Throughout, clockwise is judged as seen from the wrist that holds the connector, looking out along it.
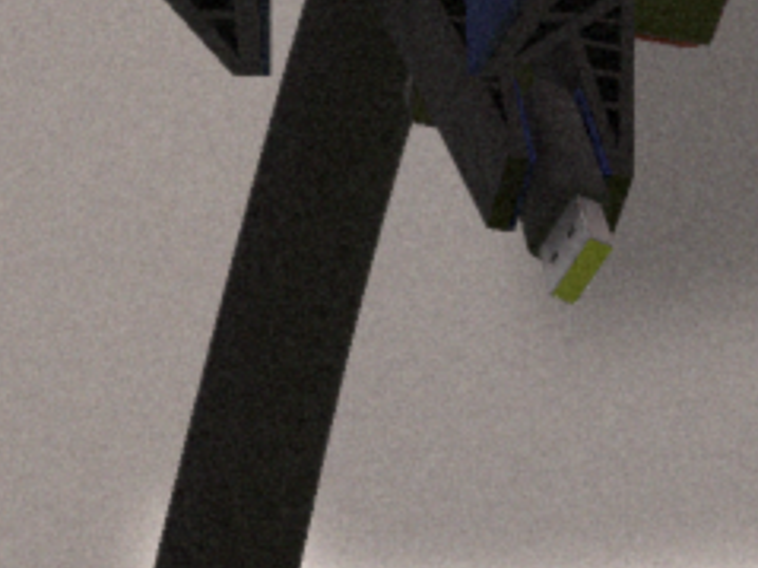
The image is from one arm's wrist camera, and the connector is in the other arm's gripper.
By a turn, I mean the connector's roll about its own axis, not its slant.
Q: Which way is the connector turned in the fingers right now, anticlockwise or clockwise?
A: Anticlockwise
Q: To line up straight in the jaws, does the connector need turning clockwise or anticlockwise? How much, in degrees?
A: 14° clockwise
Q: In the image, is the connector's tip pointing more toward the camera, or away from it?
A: Toward
